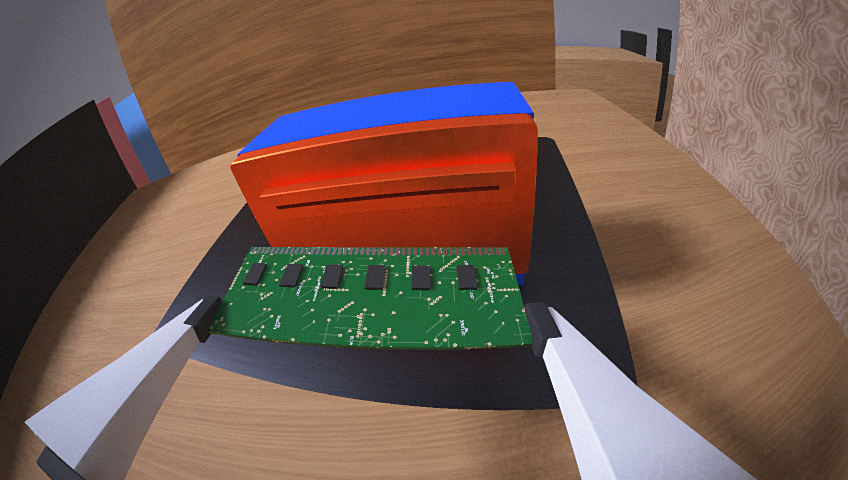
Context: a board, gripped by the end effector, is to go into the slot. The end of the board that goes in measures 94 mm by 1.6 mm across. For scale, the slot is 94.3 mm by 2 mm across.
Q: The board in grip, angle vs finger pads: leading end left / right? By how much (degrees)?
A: 0°
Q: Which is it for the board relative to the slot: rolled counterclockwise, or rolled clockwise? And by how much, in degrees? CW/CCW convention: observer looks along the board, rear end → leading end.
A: 9° clockwise
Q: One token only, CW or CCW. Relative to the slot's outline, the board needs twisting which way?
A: CCW
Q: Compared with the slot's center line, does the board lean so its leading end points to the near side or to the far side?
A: Far side
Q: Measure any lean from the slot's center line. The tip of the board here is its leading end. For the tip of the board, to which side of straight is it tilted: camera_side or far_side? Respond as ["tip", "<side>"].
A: ["tip", "far_side"]
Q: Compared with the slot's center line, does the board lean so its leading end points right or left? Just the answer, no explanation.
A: Left
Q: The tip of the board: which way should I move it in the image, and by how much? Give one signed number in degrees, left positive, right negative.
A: -4°
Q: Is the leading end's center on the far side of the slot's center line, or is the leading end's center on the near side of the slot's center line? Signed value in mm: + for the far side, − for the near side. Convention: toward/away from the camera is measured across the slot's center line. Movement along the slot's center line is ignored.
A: 4
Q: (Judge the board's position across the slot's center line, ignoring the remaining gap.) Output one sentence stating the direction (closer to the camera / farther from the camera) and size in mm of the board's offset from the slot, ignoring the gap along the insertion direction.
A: The board is 4 mm farther from the camera.
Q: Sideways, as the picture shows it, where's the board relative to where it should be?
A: Too far right
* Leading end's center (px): (371, 248)
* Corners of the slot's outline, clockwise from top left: (279, 205), (493, 185), (494, 190), (281, 209)
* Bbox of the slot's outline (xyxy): [279, 185, 494, 209]
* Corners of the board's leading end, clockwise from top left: (257, 246), (500, 246), (499, 250), (258, 249)
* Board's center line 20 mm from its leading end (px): (364, 292)
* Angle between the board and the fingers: 15°
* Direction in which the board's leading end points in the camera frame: [0.00, -0.64, 0.77]
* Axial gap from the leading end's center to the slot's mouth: 23 mm
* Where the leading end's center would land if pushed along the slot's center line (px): (383, 208)
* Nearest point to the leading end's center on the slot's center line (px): (362, 236)
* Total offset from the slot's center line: 6 mm
